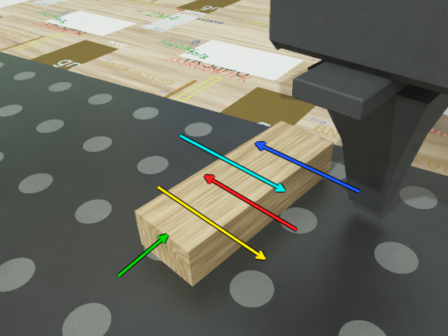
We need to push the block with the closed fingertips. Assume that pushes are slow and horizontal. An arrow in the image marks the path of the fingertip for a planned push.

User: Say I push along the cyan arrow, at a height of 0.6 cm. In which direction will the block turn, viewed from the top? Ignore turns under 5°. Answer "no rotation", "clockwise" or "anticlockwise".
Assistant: clockwise
